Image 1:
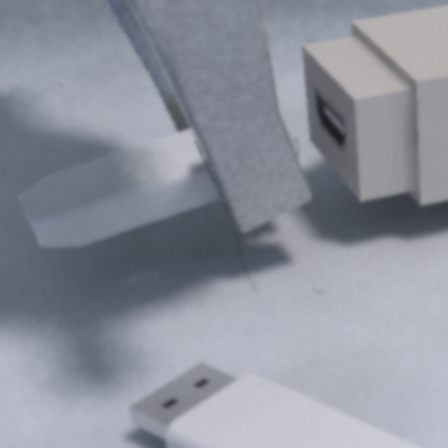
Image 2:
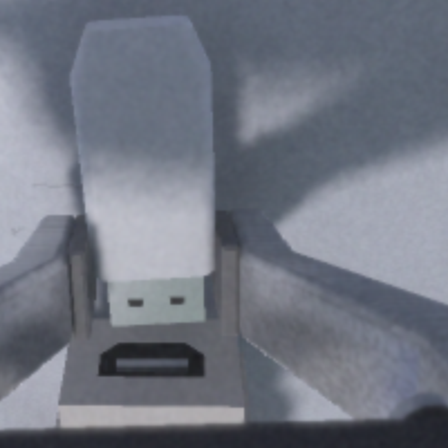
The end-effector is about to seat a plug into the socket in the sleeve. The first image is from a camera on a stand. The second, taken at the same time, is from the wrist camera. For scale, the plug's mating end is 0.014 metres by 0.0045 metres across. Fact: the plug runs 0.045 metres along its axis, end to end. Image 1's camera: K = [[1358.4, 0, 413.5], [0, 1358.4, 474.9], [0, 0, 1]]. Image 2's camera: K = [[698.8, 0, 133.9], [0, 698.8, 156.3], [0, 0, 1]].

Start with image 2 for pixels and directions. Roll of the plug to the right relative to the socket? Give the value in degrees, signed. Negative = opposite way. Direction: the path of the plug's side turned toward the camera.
3
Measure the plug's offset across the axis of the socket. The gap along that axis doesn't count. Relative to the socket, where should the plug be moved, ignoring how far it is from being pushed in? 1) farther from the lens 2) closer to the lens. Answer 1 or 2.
2
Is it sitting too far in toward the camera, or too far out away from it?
Too far out away from it
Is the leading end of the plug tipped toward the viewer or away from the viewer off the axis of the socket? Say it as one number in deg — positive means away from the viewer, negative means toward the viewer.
-7
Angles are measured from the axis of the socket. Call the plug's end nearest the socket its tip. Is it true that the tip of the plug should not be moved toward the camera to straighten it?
Yes
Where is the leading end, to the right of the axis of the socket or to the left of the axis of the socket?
right
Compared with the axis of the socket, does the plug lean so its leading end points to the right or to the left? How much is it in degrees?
right, 2 degrees
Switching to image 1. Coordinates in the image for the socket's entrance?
(330,121)
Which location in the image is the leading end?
(286,136)
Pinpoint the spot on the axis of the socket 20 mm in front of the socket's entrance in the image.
(217,142)
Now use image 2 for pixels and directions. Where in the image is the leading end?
(157,315)
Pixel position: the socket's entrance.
(151,359)
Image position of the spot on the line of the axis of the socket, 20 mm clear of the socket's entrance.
(147,260)
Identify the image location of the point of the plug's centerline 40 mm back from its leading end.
(139,63)
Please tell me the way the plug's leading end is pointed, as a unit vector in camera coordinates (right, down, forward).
[0.07, 0.91, 0.41]
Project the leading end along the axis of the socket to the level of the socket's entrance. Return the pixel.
(159,351)
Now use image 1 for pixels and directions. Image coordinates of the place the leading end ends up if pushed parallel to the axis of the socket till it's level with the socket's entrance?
(329,128)
